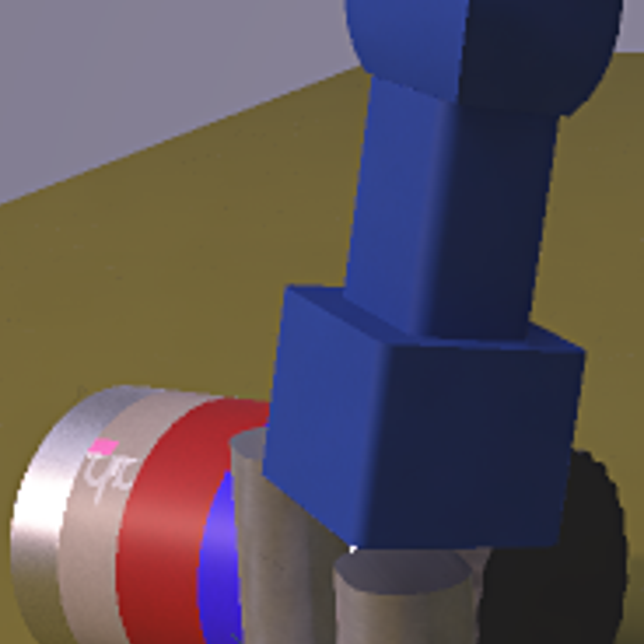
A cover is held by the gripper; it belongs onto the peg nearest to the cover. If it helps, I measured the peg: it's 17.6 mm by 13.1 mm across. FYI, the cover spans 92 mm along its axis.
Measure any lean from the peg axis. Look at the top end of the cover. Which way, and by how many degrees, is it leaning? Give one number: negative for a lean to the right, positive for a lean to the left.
-10°
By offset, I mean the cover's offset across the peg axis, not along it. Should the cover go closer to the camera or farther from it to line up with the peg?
Closer
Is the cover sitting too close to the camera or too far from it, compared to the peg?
Too far
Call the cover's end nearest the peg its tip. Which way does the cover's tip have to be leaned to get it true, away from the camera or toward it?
Away
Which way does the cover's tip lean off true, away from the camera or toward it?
Toward
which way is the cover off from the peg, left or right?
right
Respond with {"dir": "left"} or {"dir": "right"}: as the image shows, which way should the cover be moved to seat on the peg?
{"dir": "left"}
